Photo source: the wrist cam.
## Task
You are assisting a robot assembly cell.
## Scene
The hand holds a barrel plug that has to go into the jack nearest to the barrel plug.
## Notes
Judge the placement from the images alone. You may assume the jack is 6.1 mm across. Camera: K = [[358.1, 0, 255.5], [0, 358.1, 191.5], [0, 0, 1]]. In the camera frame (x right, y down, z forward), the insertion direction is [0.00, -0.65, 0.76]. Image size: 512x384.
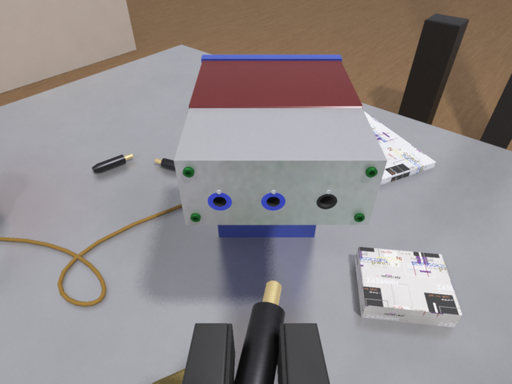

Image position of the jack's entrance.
(273, 201)
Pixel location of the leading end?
(274, 283)
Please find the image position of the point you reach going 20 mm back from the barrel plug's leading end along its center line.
(263, 337)
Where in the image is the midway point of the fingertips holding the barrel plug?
(256, 338)
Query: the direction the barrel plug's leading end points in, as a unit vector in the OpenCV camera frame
[0.21, -0.63, 0.75]
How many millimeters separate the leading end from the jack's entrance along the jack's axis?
45.0 mm
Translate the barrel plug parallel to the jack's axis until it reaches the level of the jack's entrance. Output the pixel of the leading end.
(270, 198)
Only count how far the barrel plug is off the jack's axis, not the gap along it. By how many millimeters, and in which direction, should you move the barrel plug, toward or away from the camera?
1.8 mm away from the camera
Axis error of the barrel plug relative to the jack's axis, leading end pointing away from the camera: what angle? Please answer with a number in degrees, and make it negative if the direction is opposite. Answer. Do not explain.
+1
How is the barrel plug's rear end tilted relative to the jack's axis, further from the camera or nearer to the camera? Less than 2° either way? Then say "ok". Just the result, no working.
ok
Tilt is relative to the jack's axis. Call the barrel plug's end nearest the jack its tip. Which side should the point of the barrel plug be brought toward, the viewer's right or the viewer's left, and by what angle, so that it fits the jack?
The viewer's left, 12°
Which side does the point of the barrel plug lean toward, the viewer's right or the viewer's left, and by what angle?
The viewer's right, 12°
